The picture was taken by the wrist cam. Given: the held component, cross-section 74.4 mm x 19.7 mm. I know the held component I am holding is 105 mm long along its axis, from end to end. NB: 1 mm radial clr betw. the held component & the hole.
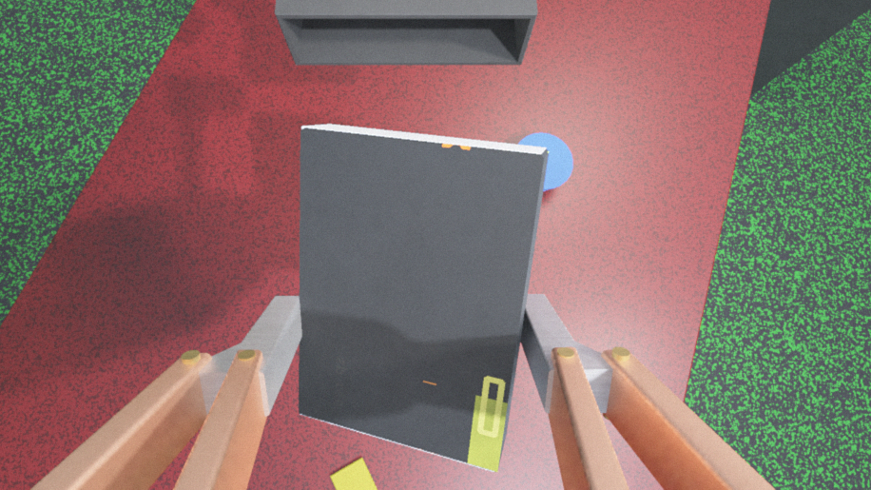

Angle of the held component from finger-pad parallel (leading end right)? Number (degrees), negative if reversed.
5
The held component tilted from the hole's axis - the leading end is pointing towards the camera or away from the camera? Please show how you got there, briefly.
If it were straight, the held component would be seen about 62° from end-on
It's seen about 95° from end-on
Its tail end leans 95 - 62 = 33° away from the camera, so its leading end points towards the camera
Final answer: towards
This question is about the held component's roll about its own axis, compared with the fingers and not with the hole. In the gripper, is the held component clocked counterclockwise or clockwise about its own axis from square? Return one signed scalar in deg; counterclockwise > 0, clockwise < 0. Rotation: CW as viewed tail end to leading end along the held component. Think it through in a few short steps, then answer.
Across its leading end, its midline runs from (318, 125) to (545, 150)
Square in the fingers, that would run from (304, 127) to (542, 146)
So it's rolled about 18° counterclockwise
Final answer: 18
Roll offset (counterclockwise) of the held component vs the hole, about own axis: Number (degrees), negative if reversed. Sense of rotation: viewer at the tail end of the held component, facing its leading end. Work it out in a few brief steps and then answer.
Across its leading end, its midline runs from (318, 125) to (545, 150)
Matched to the hole, that would run from (304, 127) to (542, 146)
So it's rolled about 17° counterclockwise
Final answer: 17
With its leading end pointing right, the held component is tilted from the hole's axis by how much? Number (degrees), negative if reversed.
4
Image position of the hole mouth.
(407, 42)
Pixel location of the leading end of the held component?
(424, 137)
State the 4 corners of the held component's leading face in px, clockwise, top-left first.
(303, 126), (331, 124), (547, 148), (543, 153)
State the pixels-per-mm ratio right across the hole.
3.0
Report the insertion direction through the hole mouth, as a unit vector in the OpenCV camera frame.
[-0.01, -0.96, 0.29]
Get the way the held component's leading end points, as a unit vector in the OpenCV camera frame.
[0.08, -0.96, -0.28]
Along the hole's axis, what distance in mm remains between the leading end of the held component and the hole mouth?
34.8 mm
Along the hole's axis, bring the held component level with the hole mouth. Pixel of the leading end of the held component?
(423, 41)
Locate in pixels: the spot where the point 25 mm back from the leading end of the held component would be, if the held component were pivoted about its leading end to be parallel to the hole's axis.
(424, 214)
